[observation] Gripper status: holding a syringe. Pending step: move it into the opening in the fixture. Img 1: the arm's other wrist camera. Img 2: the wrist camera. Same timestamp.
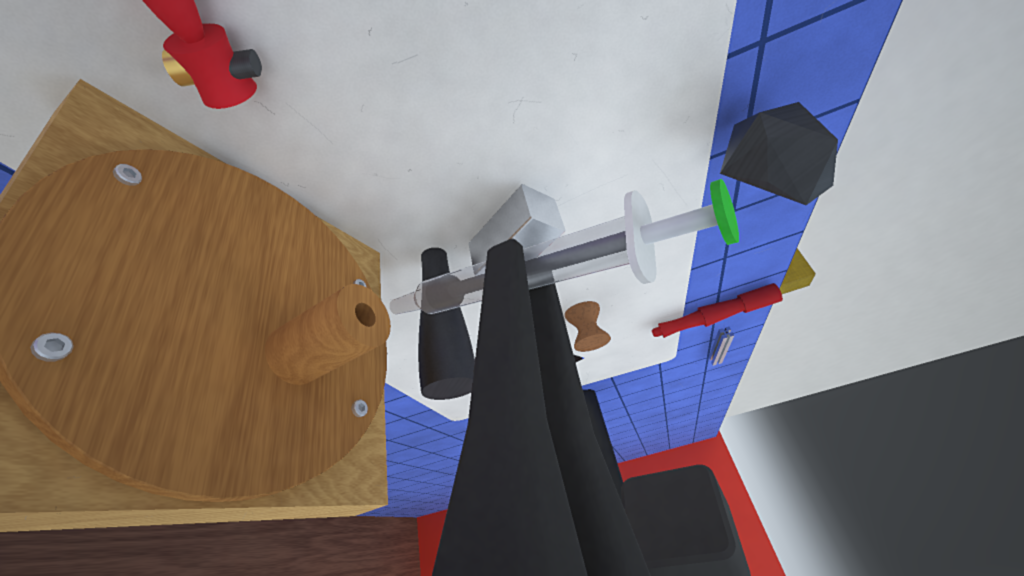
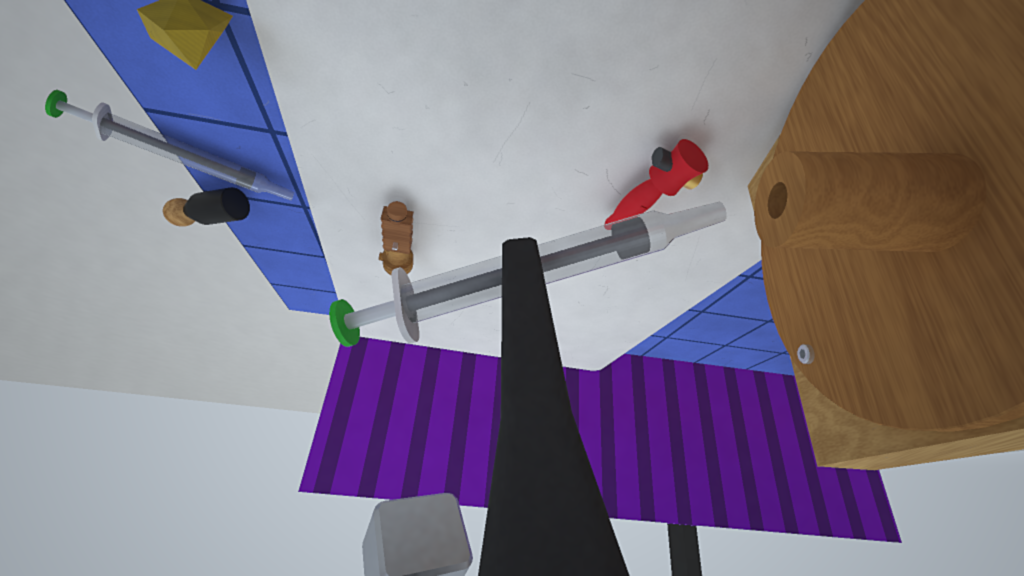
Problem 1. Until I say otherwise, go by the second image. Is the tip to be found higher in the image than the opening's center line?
no
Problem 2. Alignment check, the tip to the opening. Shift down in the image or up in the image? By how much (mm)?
up, 3 mm
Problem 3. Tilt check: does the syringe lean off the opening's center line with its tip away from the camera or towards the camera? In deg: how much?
away, 6°
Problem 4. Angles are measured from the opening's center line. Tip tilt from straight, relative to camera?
6° away from the camera.
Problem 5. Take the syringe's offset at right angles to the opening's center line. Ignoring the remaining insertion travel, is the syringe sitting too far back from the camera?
No.
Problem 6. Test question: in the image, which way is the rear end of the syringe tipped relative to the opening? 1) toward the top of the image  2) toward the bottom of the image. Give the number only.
2
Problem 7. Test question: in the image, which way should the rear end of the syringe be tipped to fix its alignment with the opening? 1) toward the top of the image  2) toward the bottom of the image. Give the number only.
1
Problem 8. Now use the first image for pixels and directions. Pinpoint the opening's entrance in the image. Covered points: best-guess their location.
(365, 314)
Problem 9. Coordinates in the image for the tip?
(395, 306)
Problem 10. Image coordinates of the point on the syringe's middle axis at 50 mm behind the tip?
(533, 267)
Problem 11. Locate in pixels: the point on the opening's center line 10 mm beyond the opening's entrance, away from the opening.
(388, 301)
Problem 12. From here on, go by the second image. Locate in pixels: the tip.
(721, 211)
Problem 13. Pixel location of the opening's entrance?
(777, 200)
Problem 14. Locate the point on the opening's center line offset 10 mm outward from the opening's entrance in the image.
(731, 199)
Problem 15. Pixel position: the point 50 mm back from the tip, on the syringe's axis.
(509, 274)
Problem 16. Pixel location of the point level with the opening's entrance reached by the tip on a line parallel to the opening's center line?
(780, 212)
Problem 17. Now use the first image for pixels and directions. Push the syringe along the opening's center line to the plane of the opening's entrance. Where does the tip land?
(365, 323)
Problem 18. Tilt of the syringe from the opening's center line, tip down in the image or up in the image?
up
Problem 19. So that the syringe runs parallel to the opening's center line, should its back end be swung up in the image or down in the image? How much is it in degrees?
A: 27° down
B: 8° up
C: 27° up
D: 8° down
B
